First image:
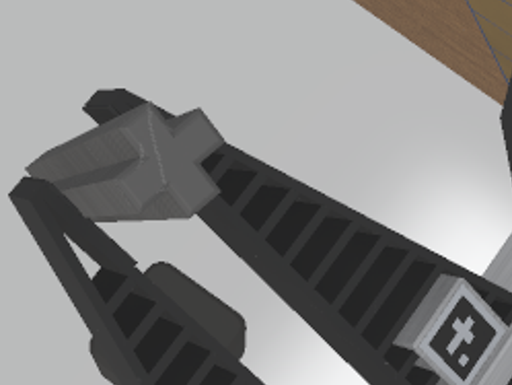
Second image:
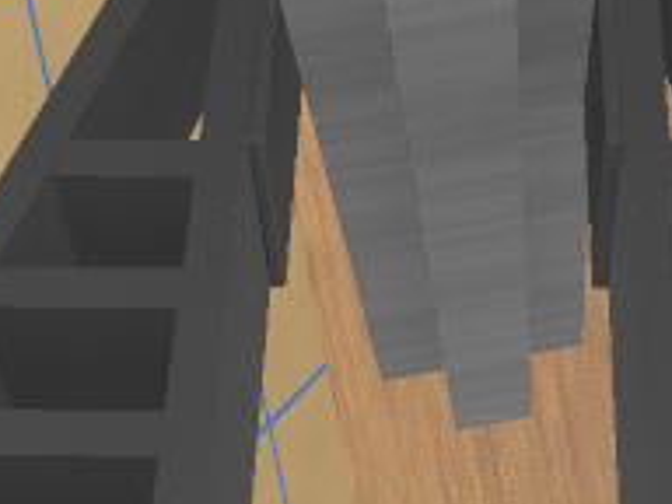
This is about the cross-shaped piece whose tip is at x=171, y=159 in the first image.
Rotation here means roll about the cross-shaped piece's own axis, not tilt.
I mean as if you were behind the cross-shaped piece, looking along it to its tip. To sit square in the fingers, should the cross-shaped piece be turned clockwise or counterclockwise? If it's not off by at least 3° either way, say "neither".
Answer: clockwise

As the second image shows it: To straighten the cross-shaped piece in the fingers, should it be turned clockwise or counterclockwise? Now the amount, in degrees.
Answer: 11° clockwise

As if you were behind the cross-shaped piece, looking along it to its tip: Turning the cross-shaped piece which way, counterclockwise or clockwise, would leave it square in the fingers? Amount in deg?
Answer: 11° clockwise

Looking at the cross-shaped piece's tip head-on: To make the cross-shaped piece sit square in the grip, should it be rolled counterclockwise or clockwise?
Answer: counterclockwise
